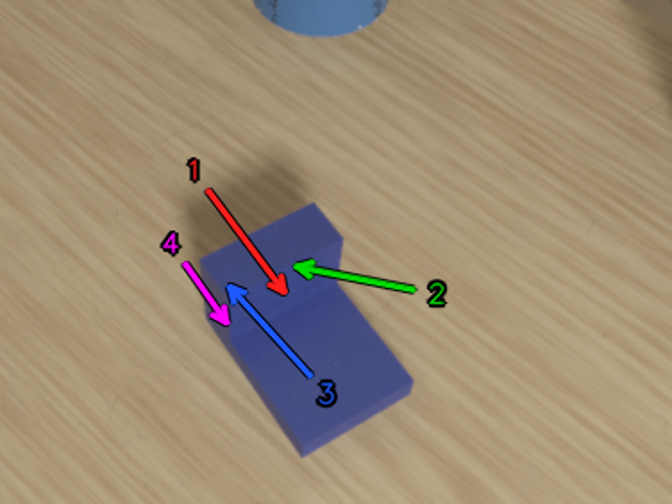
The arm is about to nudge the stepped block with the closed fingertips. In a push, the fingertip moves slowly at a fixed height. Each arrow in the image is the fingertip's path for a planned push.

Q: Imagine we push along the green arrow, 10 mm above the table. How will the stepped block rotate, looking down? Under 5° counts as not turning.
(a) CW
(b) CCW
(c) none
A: b

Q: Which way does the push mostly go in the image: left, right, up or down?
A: left

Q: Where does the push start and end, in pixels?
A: From (413, 289) to (297, 266)
